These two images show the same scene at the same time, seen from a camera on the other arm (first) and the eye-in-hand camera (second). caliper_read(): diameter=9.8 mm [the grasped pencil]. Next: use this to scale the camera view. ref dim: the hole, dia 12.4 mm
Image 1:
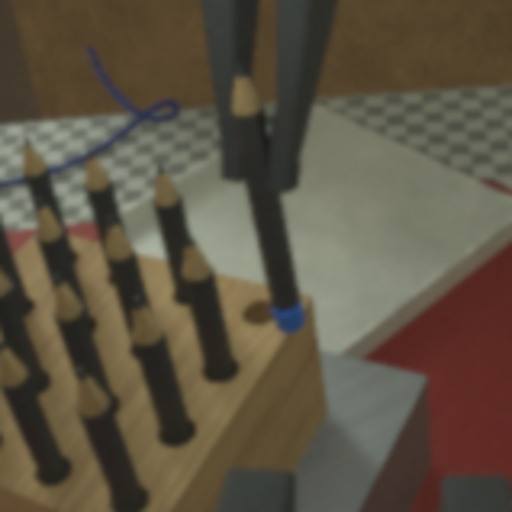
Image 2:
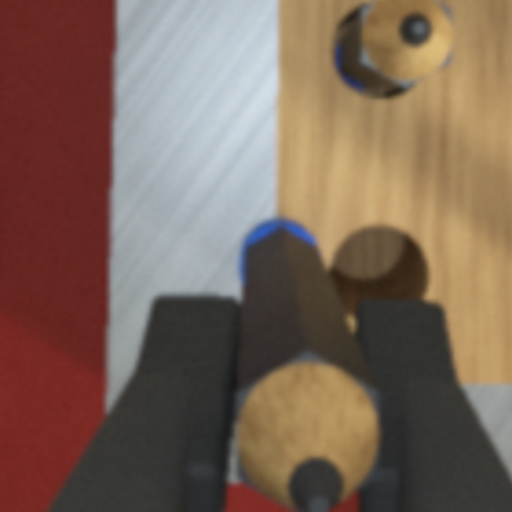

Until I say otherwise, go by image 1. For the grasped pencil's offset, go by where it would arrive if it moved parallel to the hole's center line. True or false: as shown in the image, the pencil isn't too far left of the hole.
True

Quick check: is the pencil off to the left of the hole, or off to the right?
It's off to the right.

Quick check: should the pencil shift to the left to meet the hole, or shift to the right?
It should shift to the left.

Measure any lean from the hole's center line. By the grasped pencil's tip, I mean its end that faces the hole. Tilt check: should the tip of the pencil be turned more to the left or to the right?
left

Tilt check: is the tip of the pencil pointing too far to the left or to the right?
right

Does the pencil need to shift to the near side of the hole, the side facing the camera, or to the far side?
far
